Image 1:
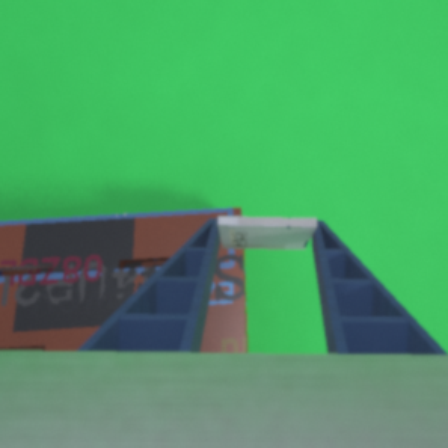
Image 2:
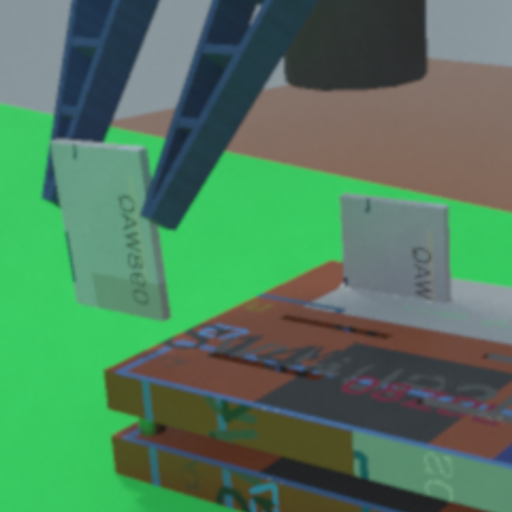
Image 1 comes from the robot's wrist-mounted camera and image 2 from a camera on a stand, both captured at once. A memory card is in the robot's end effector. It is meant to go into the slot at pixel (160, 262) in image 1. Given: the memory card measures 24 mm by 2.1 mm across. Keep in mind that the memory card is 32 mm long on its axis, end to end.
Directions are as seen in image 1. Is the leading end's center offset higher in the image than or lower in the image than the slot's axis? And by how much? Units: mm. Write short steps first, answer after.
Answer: Leading end at (264, 245), slot at (160, 262)
Gap along the axis ≈ 5.9 mm
Pushed straight in, it lands at (264, 248)
Its miss has a component of 13.7 px toward the top of the picture
Scale that way ≈ 3.43 px/mm
Offset = 13.7 / 3.43 = 4.0 mm
=> Higher, 4.0 mm
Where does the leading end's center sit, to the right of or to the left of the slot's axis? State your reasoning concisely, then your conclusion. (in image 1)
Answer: Leading end at (264, 245), slot at (160, 262)
Gap along the axis ≈ 5.9 mm
Pushed straight in, it lands at (264, 248)
Its miss has a component of 103.4 px to the right
Scale that way ≈ 3.32 px/mm
Offset = 103.4 / 3.32 = 31.1 mm
=> Right
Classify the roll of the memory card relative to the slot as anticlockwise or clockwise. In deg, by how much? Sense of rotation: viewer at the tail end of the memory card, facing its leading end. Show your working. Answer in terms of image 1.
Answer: Across its leading end, its midline runs from (223, 244) to (304, 246)
Matched to the slot, that would run from (223, 247) to (304, 243)
So it's rolled about 4° clockwise
=> Clockwise, 4°
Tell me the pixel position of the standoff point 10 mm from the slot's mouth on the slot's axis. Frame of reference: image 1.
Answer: (153, 257)
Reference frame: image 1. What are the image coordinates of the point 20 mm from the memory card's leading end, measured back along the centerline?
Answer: (266, 231)
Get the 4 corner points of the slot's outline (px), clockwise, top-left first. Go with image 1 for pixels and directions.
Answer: (119, 260), (201, 254), (201, 264), (118, 269)
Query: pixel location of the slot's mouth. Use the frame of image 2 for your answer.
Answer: (264, 365)
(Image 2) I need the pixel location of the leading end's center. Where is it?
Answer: (122, 311)
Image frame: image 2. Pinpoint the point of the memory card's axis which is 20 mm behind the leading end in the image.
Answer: (107, 208)
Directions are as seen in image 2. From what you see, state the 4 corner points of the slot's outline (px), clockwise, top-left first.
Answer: (206, 356), (215, 351), (326, 375), (317, 380)
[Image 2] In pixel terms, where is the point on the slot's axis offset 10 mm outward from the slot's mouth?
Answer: (260, 312)
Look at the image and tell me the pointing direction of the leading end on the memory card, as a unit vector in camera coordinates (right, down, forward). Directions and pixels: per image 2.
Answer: [0.11, 0.94, 0.32]
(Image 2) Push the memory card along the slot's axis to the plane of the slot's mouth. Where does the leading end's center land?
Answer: (126, 340)
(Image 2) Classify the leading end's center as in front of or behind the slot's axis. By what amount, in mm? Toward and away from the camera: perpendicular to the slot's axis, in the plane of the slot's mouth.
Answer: Behind, 19.6 mm
